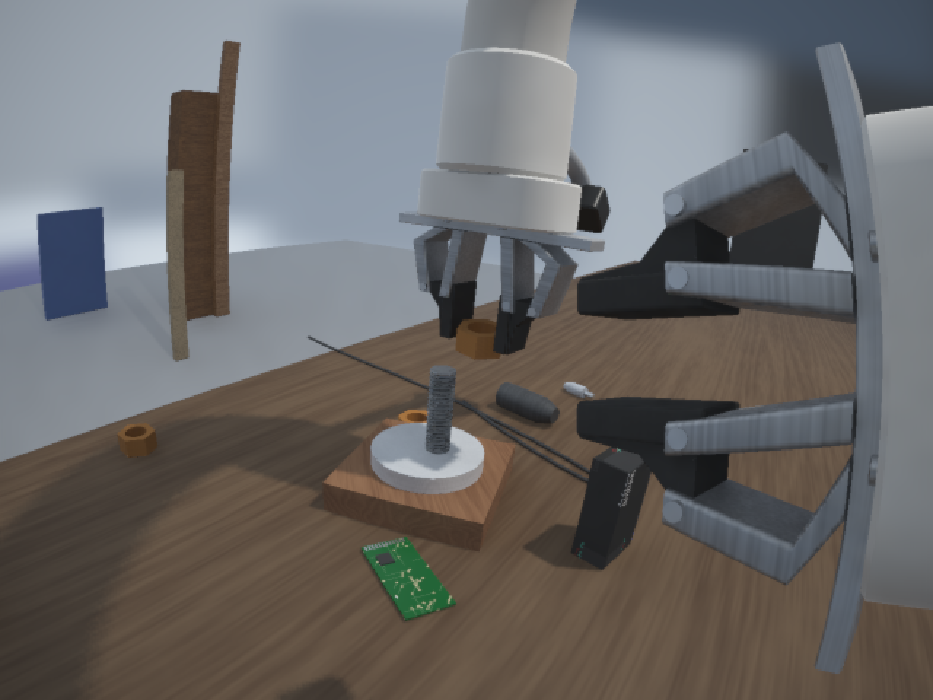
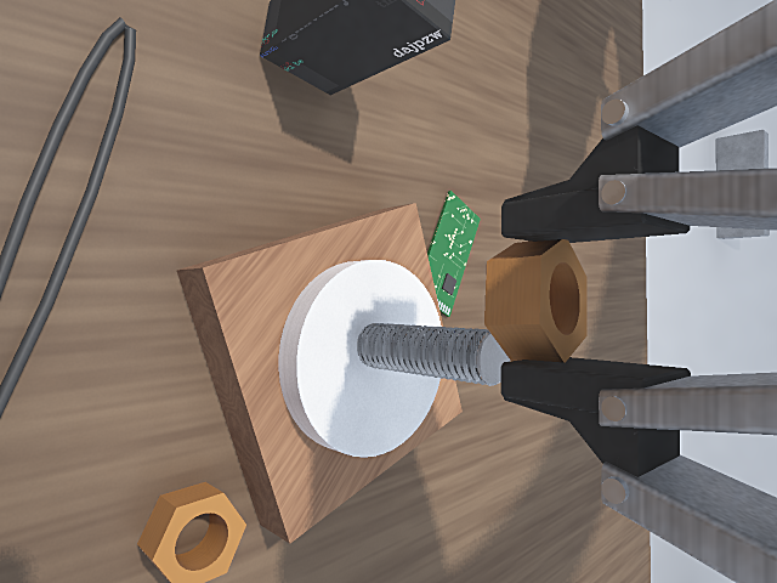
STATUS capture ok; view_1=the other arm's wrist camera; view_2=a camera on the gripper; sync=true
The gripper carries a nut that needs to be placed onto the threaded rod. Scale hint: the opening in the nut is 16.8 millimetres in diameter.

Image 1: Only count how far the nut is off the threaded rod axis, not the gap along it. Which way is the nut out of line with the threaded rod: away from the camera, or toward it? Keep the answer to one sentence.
It is out of line away from the camera.
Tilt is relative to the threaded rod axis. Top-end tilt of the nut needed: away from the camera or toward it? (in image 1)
The top end needs tilting 6° away from the camera.
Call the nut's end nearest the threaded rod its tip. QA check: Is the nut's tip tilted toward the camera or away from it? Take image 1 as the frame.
The tip is tilted 6° away from the camera.
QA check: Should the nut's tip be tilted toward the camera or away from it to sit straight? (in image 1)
The tip should be tilted 6° toward the camera.
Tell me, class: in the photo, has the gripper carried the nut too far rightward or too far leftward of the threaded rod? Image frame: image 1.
It has carried it too far rightward.
